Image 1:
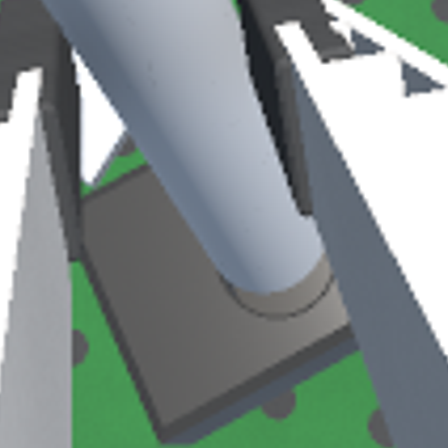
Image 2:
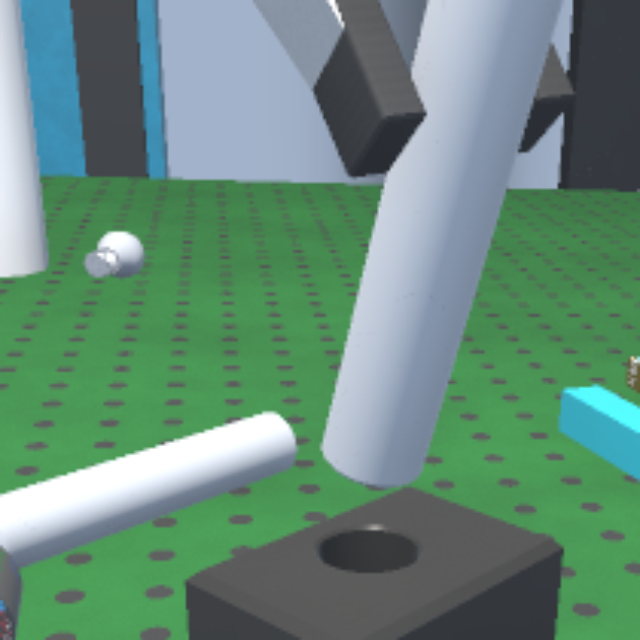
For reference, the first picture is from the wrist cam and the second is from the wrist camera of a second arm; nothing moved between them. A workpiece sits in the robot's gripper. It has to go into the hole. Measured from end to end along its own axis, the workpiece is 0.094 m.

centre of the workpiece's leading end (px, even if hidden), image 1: (268, 235)
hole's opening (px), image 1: (275, 252)
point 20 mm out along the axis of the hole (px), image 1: (267, 232)
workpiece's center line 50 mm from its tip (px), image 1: (178, 69)
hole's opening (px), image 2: (368, 548)
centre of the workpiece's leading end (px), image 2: (370, 463)
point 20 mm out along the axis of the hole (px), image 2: (370, 443)
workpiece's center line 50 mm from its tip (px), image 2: (445, 185)
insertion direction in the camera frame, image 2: [-0.06, 0.90, 0.43]
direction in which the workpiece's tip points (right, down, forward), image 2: [-0.28, 0.79, 0.54]
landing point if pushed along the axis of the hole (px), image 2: (369, 548)
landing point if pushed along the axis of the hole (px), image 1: (275, 251)
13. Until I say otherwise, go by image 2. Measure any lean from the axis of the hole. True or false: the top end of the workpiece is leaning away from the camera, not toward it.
False
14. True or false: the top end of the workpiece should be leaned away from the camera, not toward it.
True
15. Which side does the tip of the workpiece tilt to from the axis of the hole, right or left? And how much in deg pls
left, 12°
